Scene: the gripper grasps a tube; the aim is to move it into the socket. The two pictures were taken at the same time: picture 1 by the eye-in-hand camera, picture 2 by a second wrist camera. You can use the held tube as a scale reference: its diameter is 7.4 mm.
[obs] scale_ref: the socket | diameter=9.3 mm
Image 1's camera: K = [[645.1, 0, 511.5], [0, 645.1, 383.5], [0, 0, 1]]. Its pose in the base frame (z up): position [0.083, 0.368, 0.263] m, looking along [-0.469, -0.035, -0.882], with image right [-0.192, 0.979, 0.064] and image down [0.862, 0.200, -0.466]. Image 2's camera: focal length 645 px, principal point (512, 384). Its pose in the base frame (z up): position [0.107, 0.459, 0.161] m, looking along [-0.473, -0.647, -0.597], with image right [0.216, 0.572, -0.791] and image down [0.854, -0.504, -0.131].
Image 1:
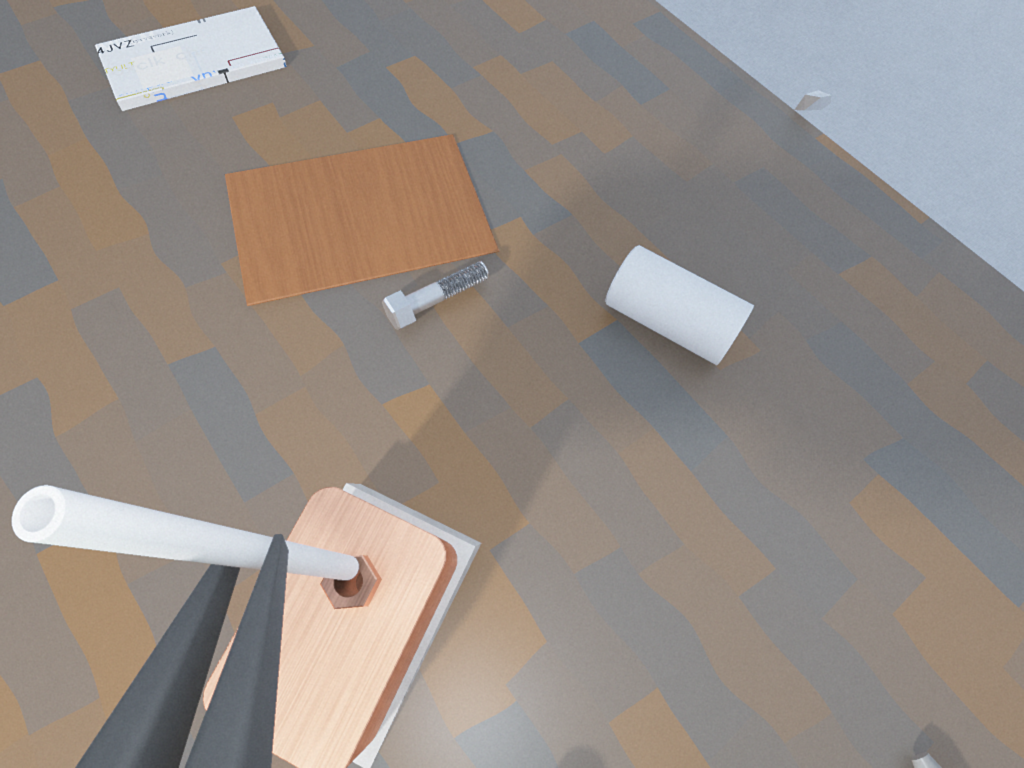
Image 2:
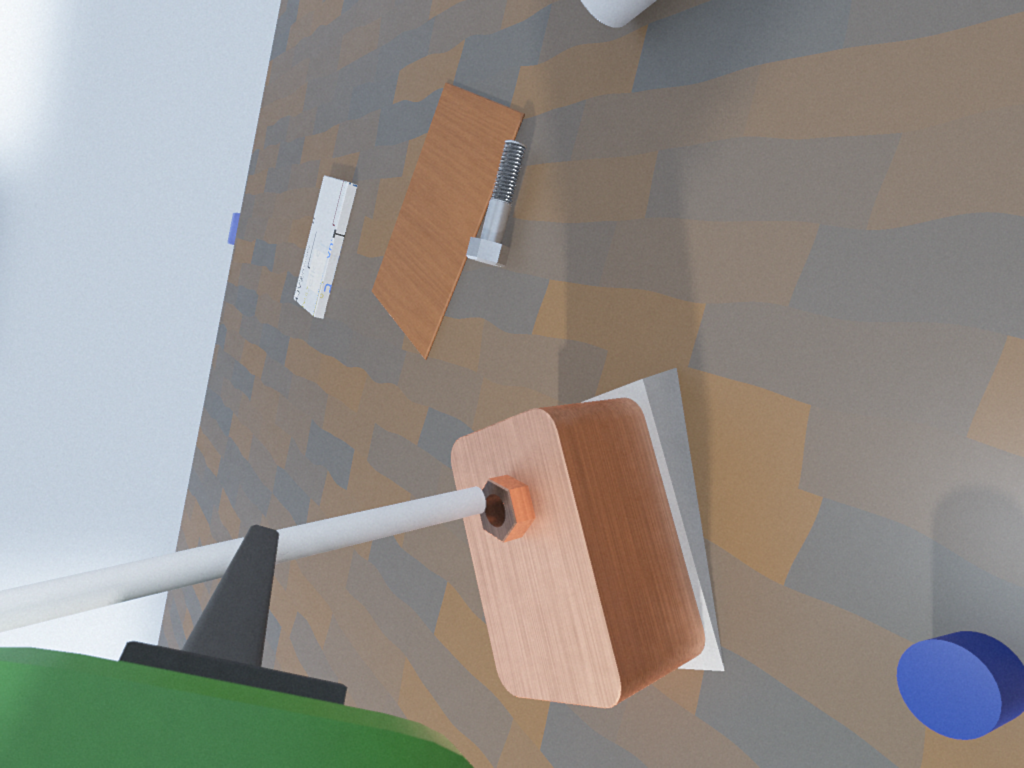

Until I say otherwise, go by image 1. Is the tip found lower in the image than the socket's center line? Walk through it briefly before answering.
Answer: Tip at (346, 567), socket at (348, 581)
Gap along the axis ≈ 3.6 mm
Pushed straight in, it lands at (349, 567)
Its miss has a component of 14.0 px up in the image
Scale that way ≈ 3.37 px/mm
Offset = 14.0 / 3.37 = 4.2 mm
=> No

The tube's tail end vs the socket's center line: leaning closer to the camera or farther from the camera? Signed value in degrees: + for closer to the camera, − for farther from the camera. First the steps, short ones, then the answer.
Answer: If it were straight, the tube would be seen about 15° from end-on
It's seen about 20° from end-on
Its tail end leans 20 - 15 = 5° farther from the camera, so its tip points closer to the camera
=> -5

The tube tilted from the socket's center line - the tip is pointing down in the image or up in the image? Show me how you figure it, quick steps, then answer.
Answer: Tip at (346, 567)
50 mm back along its center line: (273, 554)
If it were straight, that would be at (289, 562)
The difference has a component of 7.4 px up in the image
At about 4.48 px/mm, that's 7.4 / 4.48 = 1.7 mm
Its tail end leans asin(1.7 / 50) = 2° that way, so its tip points down in the image
=> Down

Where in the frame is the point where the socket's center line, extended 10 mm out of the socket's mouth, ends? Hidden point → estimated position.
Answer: (339, 581)

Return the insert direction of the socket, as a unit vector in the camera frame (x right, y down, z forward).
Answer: [0.02, 0.29, 0.96]

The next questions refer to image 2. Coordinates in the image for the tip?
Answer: (478, 499)

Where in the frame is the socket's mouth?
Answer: (494, 510)

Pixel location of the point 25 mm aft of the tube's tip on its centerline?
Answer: (394, 519)

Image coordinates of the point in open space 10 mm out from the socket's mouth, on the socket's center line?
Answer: (465, 517)

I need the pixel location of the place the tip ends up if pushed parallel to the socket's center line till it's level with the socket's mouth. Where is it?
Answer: (488, 497)
